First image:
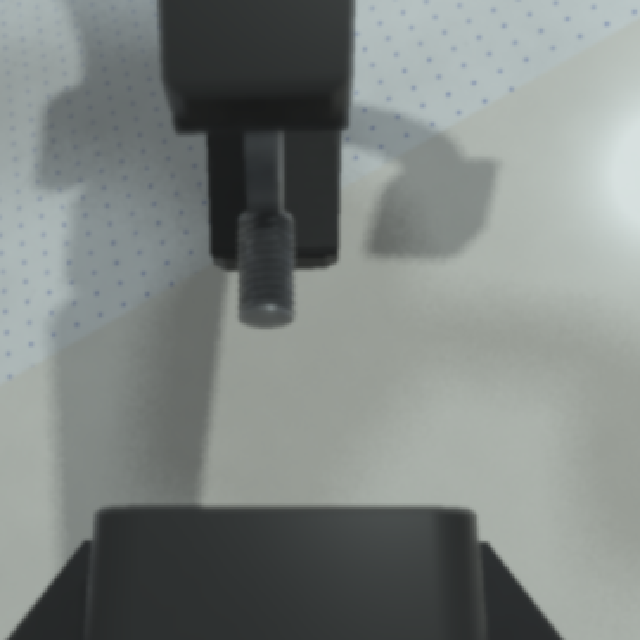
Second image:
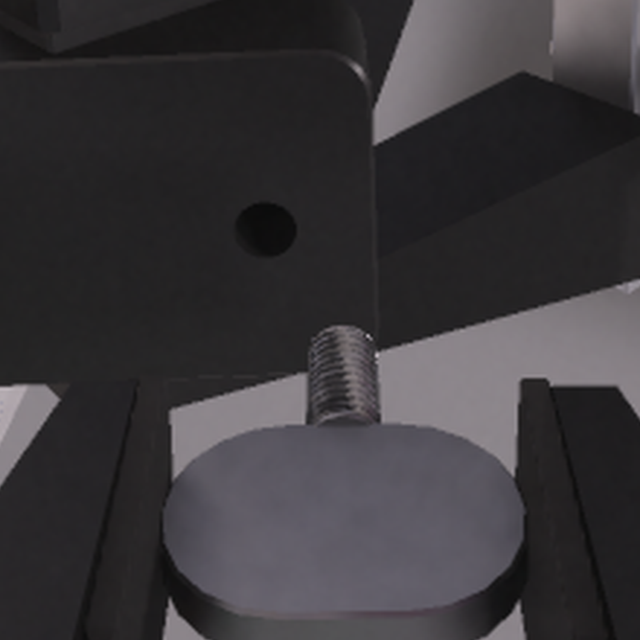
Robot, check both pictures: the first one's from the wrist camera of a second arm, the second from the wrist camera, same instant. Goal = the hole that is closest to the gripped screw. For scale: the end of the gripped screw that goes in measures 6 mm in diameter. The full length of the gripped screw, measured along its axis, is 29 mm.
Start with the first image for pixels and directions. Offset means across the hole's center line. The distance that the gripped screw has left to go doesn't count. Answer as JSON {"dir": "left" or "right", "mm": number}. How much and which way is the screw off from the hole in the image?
{"dir": "left", "mm": 1}
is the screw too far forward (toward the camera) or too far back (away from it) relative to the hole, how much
too far forward, 7 mm
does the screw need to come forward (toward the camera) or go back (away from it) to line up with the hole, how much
back, 7 mm
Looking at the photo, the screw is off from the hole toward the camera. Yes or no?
Yes
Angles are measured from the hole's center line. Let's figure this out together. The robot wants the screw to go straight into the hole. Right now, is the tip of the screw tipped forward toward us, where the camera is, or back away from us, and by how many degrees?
Forward toward us, 2 degrees.
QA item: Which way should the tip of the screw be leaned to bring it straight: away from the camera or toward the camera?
The tip should be leaned 2° away from the camera.
